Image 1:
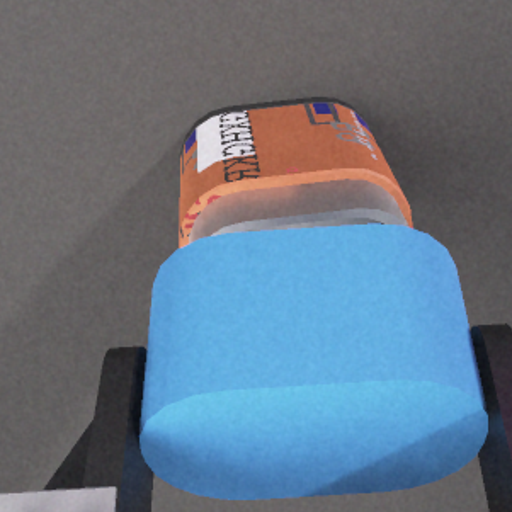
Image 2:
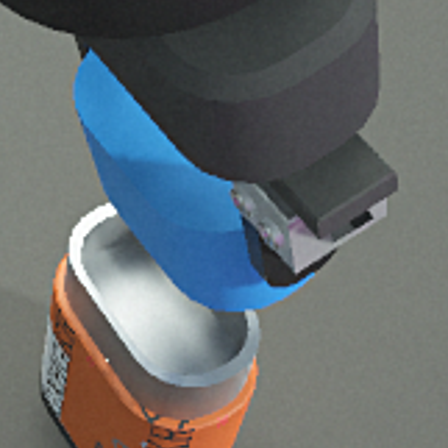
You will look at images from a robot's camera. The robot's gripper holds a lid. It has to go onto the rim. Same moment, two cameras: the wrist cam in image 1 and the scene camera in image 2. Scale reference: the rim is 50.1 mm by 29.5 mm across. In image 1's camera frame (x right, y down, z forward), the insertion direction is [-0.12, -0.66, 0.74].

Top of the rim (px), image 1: (305, 278)
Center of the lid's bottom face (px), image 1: (305, 298)
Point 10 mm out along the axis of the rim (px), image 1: (311, 303)
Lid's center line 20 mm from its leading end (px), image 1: (310, 387)
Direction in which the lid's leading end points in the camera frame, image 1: [-0.04, -0.85, 0.53]
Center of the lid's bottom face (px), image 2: (211, 201)
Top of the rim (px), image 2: (162, 289)
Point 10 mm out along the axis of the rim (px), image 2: (169, 264)
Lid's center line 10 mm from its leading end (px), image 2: (205, 176)
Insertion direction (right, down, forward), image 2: [-0.01, 0.59, 0.81]
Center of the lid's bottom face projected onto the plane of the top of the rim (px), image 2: (194, 263)
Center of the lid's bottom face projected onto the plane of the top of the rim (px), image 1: (291, 238)

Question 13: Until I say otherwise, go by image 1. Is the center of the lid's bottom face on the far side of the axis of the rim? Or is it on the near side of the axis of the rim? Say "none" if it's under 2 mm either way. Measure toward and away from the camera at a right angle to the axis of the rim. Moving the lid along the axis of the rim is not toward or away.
Near side

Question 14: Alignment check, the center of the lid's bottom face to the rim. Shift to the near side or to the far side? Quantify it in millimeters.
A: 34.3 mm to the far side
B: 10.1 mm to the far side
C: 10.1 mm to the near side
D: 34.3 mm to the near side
B

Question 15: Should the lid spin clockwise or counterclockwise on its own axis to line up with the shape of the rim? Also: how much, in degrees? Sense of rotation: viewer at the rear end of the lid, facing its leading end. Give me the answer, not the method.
0°

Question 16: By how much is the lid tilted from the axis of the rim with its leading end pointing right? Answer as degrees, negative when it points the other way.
7

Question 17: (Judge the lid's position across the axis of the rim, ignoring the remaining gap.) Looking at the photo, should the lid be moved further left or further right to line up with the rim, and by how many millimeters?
Further right, 0.9 mm

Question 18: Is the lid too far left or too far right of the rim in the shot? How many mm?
Left, 0.9 mm

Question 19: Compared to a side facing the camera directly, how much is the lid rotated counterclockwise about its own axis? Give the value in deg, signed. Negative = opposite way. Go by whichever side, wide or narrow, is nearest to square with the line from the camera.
0

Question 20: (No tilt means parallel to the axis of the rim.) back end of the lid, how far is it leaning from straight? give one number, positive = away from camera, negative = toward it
+15°

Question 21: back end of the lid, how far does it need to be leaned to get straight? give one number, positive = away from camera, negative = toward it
-15°

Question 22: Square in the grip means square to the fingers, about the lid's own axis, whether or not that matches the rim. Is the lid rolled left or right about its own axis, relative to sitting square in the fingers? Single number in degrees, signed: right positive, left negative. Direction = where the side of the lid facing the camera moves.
0

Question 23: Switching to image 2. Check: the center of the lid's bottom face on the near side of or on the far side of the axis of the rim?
Far side

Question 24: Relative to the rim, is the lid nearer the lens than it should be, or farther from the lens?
Farther
